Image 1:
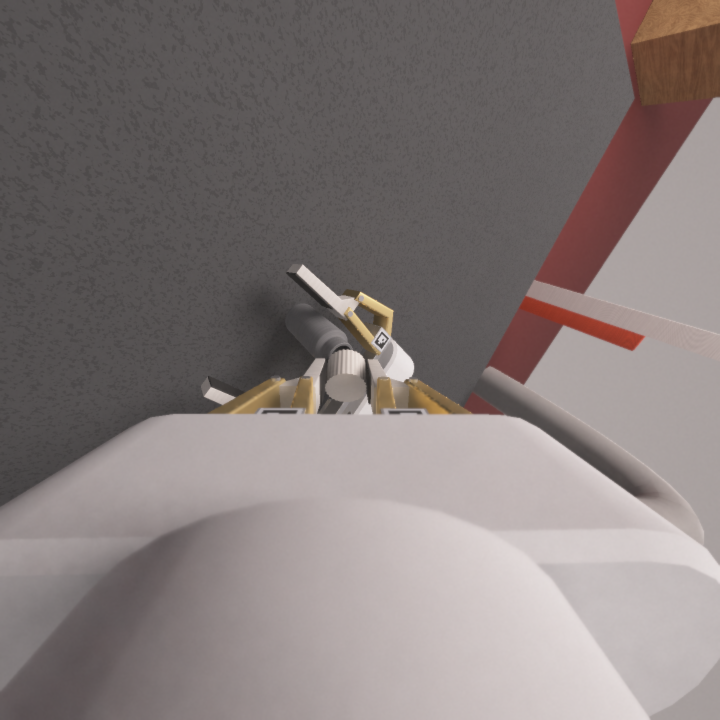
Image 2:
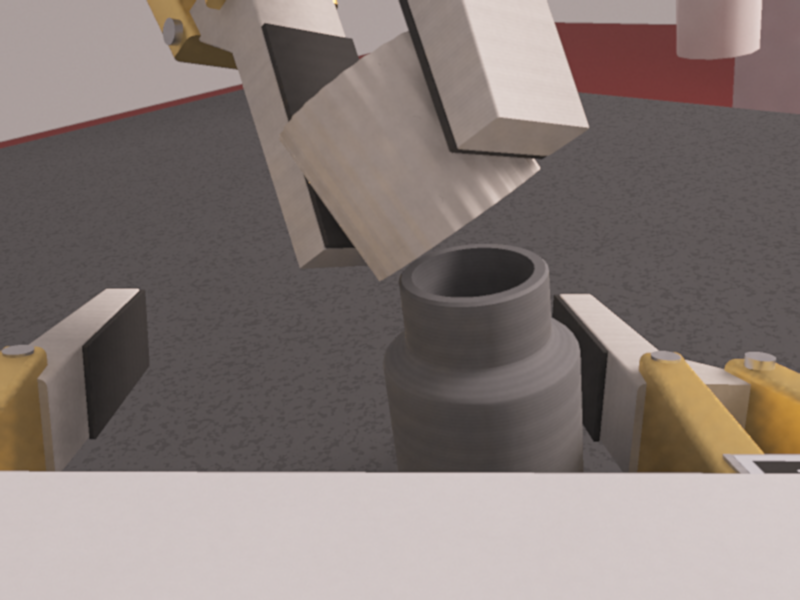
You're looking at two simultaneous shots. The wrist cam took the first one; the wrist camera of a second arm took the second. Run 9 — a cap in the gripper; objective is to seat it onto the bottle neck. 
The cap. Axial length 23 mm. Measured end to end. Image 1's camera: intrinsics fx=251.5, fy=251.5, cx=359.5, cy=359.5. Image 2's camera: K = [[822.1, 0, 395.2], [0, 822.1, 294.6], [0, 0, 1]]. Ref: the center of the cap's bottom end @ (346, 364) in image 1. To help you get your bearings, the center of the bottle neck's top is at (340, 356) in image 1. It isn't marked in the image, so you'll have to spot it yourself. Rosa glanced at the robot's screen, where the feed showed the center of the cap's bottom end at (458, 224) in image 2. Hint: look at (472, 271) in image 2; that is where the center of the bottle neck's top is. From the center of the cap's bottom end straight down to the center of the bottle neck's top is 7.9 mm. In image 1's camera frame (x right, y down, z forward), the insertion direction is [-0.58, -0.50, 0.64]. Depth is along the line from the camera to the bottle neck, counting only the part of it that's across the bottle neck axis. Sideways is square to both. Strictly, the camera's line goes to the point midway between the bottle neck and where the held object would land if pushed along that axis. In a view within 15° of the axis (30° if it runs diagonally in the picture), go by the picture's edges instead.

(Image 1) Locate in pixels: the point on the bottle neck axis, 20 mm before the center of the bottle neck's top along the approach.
(356, 370)

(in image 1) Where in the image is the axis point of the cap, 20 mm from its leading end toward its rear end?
(346, 384)

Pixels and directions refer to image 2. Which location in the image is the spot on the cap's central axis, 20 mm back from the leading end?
(374, 104)

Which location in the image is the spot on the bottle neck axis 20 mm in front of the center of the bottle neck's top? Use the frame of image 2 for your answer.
(460, 134)

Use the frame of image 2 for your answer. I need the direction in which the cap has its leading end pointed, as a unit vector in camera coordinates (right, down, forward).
[0.58, 0.81, 0.06]

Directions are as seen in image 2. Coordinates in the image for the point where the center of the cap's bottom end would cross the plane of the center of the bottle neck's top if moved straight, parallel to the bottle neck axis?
(463, 277)

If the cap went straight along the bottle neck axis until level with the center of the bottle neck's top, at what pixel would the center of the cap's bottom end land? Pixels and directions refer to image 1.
(340, 358)

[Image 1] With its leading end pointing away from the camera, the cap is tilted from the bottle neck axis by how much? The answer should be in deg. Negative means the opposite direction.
18

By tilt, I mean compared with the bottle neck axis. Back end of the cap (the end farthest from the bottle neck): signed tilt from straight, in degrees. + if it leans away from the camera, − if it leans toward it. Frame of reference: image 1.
-18°

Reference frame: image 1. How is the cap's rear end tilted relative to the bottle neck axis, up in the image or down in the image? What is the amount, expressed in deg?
down, 29°

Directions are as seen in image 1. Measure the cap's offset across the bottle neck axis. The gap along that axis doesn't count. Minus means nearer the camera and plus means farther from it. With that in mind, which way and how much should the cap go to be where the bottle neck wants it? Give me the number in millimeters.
-1.8 mm

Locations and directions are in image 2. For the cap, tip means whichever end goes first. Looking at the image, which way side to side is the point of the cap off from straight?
Right

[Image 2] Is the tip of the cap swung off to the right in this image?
Yes.
